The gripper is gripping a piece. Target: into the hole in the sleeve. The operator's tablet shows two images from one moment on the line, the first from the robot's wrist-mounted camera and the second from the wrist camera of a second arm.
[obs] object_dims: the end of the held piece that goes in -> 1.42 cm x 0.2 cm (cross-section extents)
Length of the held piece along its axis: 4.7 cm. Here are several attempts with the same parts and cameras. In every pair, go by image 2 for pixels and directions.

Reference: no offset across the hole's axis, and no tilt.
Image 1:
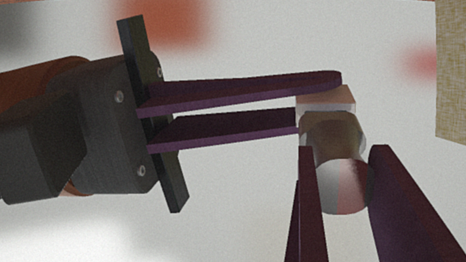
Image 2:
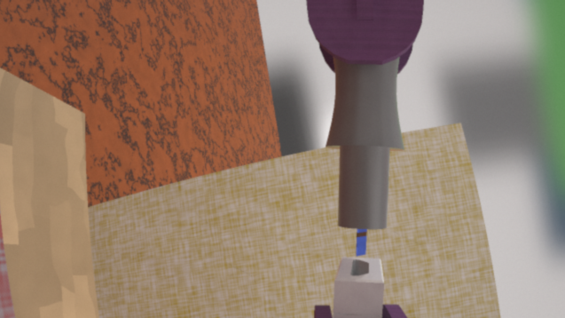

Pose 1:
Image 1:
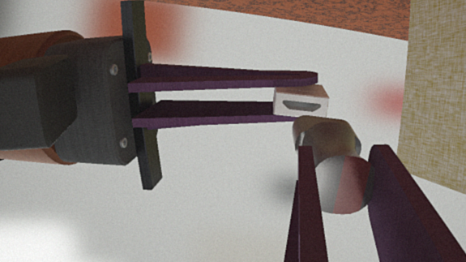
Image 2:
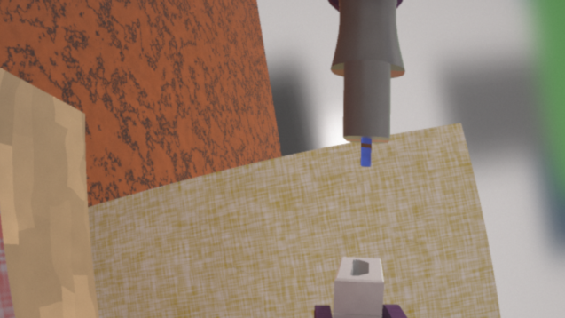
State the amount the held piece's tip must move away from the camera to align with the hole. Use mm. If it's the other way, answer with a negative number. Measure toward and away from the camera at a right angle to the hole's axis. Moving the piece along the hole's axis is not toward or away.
-5.0
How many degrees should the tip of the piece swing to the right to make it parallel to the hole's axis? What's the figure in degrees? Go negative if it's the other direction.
0

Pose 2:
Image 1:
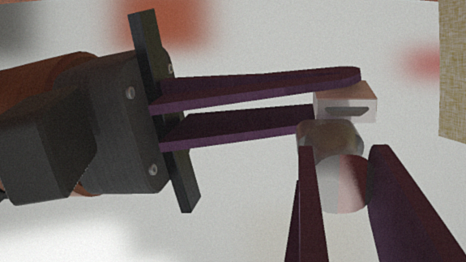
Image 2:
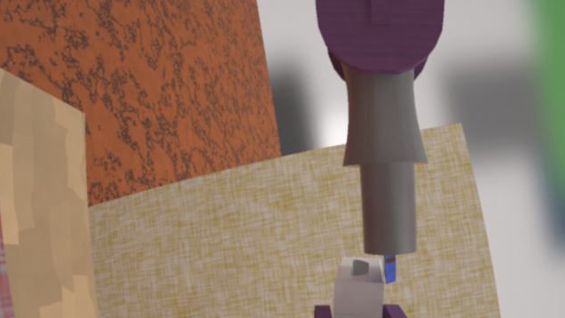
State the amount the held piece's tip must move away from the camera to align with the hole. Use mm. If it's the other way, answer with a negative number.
8.0
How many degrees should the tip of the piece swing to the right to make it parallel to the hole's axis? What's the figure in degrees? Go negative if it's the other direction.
-5

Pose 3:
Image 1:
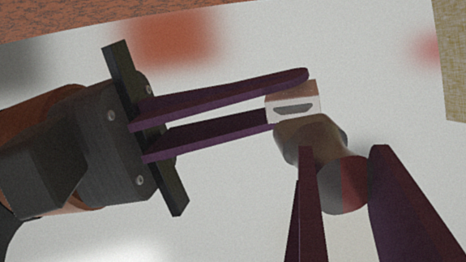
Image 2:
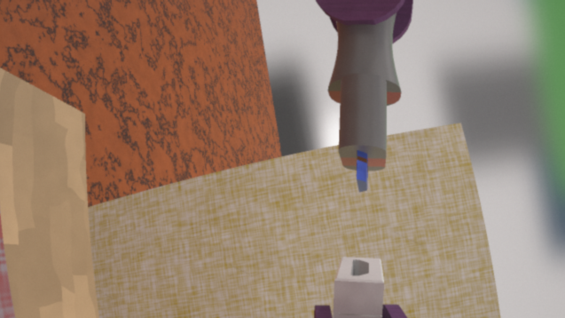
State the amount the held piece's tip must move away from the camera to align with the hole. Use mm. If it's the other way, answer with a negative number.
-1.8
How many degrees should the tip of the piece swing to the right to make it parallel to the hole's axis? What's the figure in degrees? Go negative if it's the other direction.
0
